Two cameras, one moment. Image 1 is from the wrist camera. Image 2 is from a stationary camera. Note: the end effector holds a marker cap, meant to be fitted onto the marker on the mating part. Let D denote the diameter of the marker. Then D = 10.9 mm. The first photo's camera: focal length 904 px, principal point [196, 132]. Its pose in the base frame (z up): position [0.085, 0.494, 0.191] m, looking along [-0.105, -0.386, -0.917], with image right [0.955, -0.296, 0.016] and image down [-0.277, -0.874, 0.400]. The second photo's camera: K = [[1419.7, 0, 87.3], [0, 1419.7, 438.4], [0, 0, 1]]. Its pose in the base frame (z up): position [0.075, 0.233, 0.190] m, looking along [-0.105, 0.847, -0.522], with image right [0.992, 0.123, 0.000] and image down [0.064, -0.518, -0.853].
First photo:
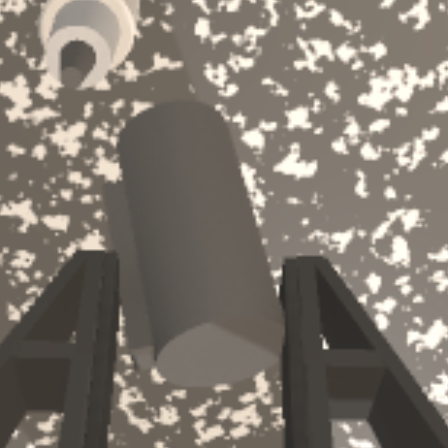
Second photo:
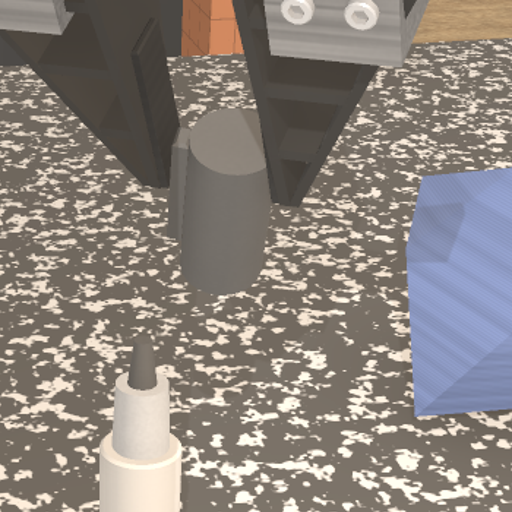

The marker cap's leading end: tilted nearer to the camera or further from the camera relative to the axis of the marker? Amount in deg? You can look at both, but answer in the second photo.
further, 26 degrees
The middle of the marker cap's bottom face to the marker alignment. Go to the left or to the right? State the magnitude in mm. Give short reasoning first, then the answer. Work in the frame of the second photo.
Leading end at [220, 264], marker at [143, 339]
Gap along the axis ≈ 17.9 mm
Pushed straight on, it lands at [215, 358]
Its miss has a component of 73.1 px to the right
Scale that way ≈ 5.68 px/mm
Offset = 73.1 / 5.68 = 12.9 mm
So: left, 12.9 mm
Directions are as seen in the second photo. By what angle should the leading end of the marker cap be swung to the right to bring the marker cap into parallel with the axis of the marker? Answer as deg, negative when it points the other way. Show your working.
Leading end at [220, 264]
20 mm back along its center line: [229, 182]
If it were straight, that would be at [226, 149]
The difference has a component of 3.3 px to the right
At about 6.35 px/mm, that's 3.3 / 6.35 = 0.5 mm
Its rear end leans asin(0.5 / 20) = 1° that way, so its leading end points to the left
So: +1
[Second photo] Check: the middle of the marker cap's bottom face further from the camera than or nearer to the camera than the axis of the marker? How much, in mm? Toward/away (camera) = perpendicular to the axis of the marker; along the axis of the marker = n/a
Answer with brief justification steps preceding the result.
The second photo: leading end at [220, 264], marker at [143, 339]
The first photo: leading end at [172, 138], marker at [71, 78]
Let g be the gap along the axis, d the offset away from the second photo's camera, and s the offset to the right in the second photo
s ≈ 12.9 mm
In the second photo it looks 13.0 mm out along the axis: 0.89 g + 0.46 d - 0.01 s = 13.0
In the first photo it looks 3.1 mm out along the axis: 0.36 g - 0.71 d - 0.6 s = 3.1
Solving: g = 17.9 mm, d = -6.2 mm
So: nearer, 6.2 mm
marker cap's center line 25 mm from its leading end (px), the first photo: [215, 318]
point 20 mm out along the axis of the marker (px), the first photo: [52, 136]
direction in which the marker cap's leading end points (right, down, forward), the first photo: [-0.19, -0.73, 0.65]
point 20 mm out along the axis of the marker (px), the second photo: [145, 236]
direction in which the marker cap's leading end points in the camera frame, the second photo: [0.01, 0.53, 0.85]
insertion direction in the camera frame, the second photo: [0.00, 0.85, 0.52]
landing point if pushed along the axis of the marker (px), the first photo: [173, 86]
